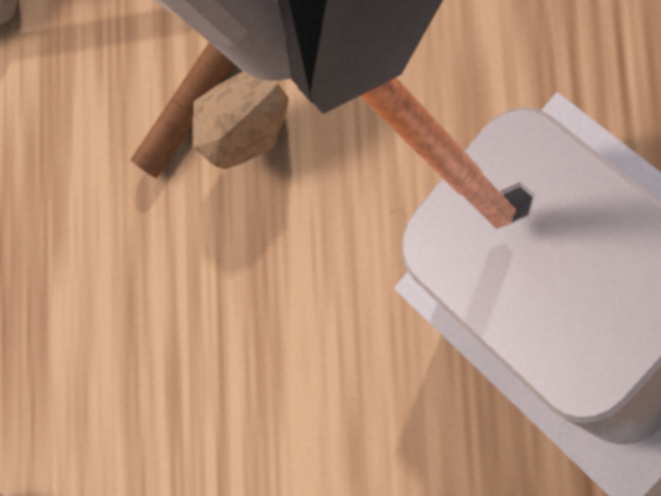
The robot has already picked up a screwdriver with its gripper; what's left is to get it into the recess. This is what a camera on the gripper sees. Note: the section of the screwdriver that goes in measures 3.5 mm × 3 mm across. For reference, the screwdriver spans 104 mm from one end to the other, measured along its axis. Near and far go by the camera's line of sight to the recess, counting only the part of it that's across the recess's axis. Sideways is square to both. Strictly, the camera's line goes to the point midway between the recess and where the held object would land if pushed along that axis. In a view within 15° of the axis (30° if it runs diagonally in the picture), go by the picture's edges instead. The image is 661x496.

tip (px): [502, 215]
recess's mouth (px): [514, 203]
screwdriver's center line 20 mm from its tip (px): [428, 139]
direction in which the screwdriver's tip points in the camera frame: [0.44, 0.18, 0.88]
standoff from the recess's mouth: 3.1 mm
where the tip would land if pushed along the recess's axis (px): [512, 224]
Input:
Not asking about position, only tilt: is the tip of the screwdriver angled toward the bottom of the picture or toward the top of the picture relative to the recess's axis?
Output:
down
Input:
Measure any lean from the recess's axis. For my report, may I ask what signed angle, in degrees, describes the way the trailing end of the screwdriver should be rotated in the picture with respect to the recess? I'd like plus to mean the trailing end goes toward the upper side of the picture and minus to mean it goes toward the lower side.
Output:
-3°
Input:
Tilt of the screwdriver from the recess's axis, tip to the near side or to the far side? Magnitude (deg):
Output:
0 degrees
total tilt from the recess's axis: 3 degrees
